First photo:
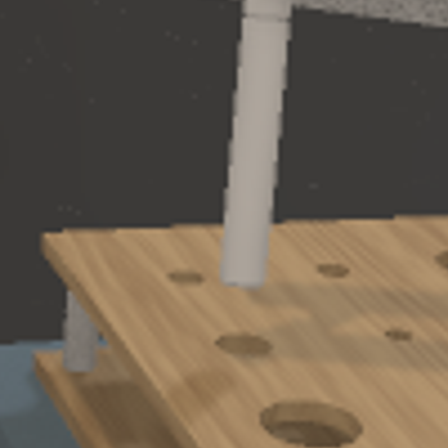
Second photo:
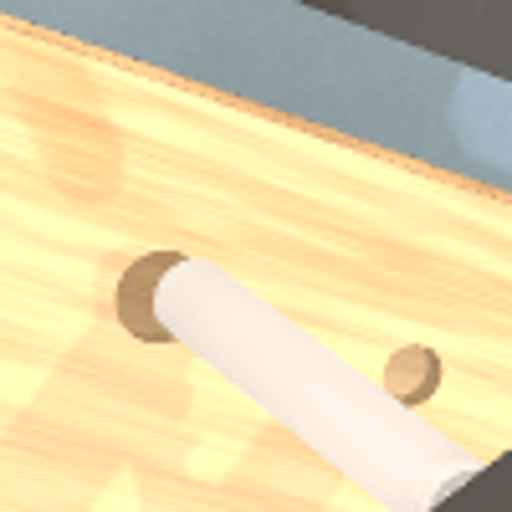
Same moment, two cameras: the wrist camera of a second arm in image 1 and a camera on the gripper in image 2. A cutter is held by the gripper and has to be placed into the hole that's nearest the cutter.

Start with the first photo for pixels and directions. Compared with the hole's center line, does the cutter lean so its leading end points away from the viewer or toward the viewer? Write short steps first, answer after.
If it were straight, the cutter would be seen about 68° from end-on
It's seen about 83° from end-on
Its tail end leans 83 - 68 = 15° away from the viewer, so its leading end points toward the viewer
Answer: toward

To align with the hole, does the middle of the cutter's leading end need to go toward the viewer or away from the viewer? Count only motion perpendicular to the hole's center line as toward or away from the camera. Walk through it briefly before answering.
The first photo: leading end at [241, 285], hole at [243, 345]
The second photo: leading end at [185, 292], hole at [161, 297]
Let g be the gap along the axis, d the offset away from the first photo's camera, and s the offset to the right in the first photo
s ≈ -1.2 mm
In the first photo it looks 7.7 mm out along the axis: 0.91 g + 0.41 d = 7.7
In the second photo it looks 1.1 mm out along the axis: 0.39 g + 0.92 d - 0.06 s = 1.1
Solving: g = 9.8 mm, d = -3.1 mm
Answer: away
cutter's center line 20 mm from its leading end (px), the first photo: [255, 133]
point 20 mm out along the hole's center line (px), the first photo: [260, 205]
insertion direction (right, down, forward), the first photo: [-0.12, 0.94, 0.33]
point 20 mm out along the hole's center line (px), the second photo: [246, 365]
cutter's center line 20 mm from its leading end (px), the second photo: [329, 405]
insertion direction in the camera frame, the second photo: [-0.34, -0.19, 0.92]
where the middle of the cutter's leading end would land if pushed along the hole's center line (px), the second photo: [146, 262]
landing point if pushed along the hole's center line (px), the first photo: [234, 353]

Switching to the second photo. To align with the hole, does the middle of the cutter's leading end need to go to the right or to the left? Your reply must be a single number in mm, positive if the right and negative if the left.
1.2
